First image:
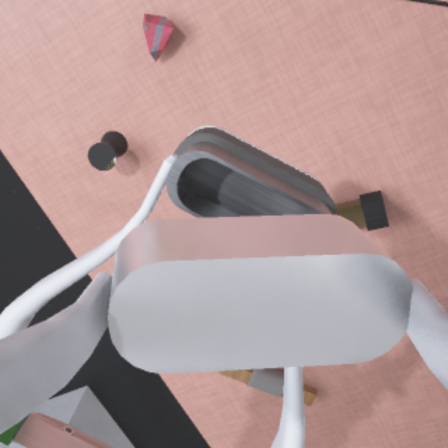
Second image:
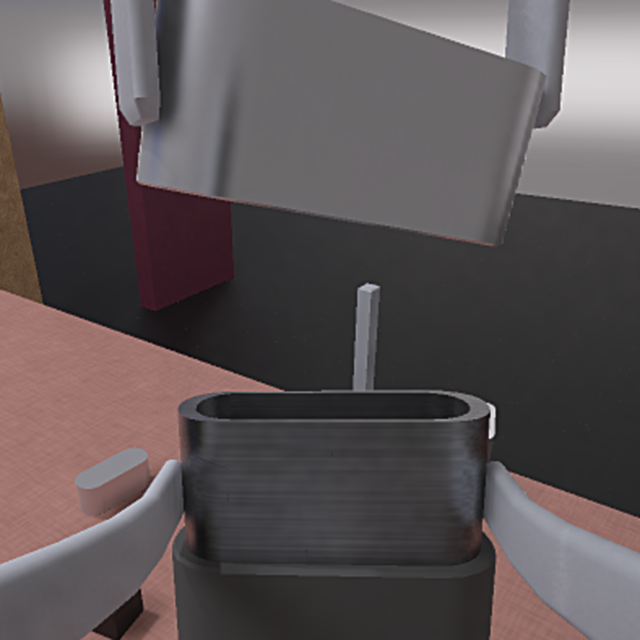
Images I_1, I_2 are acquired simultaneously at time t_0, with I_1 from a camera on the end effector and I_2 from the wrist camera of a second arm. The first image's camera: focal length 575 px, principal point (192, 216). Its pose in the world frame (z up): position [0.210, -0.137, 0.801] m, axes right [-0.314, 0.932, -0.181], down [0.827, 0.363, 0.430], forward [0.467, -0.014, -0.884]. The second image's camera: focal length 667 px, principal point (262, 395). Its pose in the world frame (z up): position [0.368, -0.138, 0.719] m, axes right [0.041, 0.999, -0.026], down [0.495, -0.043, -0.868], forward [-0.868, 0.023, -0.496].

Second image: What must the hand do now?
Tilt the grasped box lid's back end 11 degrees left, pivoting on its leading end. Roll it 27 degrees clockwise, as seen from its back end. Shift the grasped box lid 5.6 mm away from the camera. Then guide it straight on.
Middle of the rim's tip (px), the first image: (254, 212)
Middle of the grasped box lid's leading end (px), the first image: (242, 264)
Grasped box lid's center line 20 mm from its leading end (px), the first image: (260, 306)
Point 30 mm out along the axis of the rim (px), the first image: (255, 243)
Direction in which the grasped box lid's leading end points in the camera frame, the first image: [-0.08, -0.31, 0.95]
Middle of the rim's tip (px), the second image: (330, 405)
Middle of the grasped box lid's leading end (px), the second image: (330, 216)
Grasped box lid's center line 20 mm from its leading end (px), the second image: (360, 65)
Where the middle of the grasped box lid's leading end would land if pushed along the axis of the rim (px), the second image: (330, 415)
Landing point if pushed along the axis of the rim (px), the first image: (243, 230)

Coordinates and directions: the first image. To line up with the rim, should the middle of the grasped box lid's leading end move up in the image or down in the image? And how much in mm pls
Up, 4.9 mm
